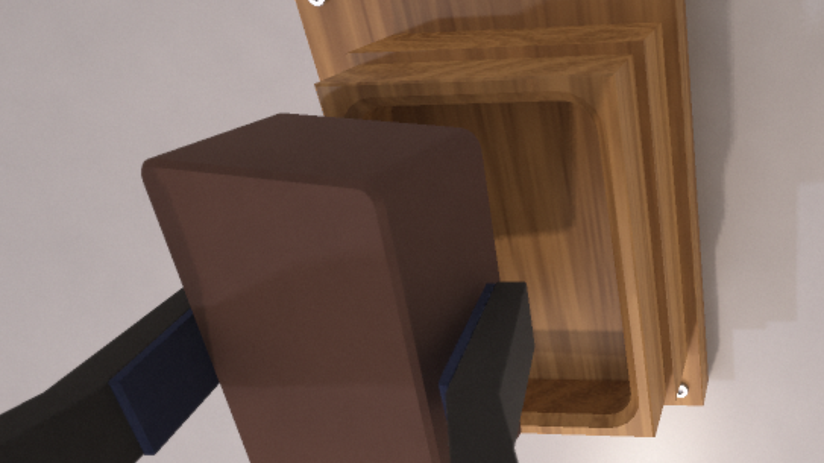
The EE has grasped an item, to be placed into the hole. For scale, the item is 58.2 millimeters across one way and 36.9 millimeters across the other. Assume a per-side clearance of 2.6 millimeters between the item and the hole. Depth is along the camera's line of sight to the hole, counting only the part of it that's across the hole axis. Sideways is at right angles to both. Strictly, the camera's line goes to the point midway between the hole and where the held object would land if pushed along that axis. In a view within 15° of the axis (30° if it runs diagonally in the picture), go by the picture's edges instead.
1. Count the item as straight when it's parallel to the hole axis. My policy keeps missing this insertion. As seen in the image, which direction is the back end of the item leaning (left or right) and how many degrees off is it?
Left, 6 degrees
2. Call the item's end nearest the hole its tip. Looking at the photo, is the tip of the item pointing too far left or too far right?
It's pointing too far right.
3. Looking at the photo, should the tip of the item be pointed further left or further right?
It should be pointed further left.
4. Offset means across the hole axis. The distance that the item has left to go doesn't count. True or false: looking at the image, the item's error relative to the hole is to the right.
False
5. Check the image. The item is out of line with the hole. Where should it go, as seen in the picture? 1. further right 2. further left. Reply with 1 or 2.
1
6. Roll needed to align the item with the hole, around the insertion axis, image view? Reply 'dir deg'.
ccw 4
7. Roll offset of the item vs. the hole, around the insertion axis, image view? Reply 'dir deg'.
cw 4
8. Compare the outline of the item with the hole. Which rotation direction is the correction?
Counterclockwise
